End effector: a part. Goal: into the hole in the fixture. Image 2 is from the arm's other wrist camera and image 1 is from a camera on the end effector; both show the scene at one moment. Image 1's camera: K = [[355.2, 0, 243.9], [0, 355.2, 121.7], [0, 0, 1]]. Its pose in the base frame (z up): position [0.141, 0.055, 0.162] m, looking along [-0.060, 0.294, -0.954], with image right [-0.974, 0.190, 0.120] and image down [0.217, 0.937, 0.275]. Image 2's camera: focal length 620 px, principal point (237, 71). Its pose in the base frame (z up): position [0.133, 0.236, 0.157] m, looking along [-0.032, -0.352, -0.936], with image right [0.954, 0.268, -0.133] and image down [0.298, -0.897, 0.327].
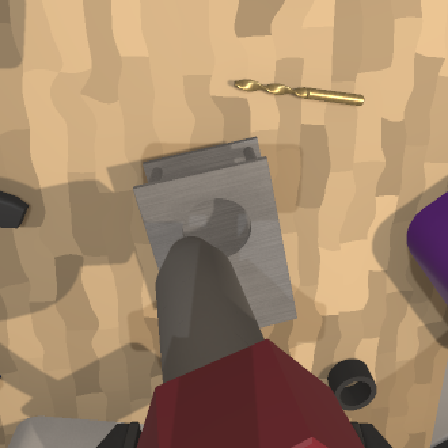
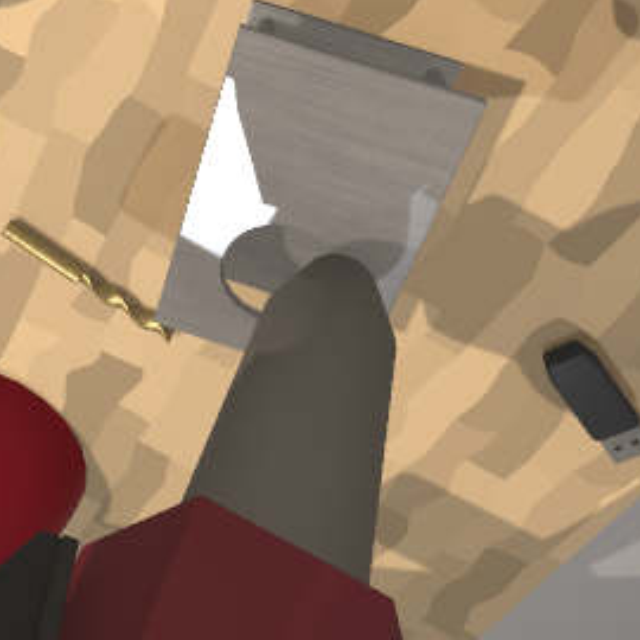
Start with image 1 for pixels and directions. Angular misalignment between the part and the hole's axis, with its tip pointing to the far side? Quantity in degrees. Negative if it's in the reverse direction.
5
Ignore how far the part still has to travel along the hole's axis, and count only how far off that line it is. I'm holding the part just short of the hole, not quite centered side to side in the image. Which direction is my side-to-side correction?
Rightward.
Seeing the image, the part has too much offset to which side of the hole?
The left
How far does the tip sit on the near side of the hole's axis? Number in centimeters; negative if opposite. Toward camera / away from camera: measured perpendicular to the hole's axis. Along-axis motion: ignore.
-0.87
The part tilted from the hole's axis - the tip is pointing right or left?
Left
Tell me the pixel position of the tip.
(189, 255)
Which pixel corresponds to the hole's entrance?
(217, 229)
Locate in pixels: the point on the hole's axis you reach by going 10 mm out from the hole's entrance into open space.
(218, 243)
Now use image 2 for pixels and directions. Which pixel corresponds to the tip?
(339, 286)
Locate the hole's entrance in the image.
(278, 275)
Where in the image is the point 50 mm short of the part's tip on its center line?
(289, 477)
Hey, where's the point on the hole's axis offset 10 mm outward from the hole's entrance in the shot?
(275, 303)
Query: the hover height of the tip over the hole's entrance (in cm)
0.47 cm
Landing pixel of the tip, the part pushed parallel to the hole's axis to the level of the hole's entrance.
(339, 273)
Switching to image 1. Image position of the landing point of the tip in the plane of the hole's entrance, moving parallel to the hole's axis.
(189, 248)
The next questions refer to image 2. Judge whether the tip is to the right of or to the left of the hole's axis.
Right
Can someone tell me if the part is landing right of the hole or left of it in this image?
It's landing right of it.
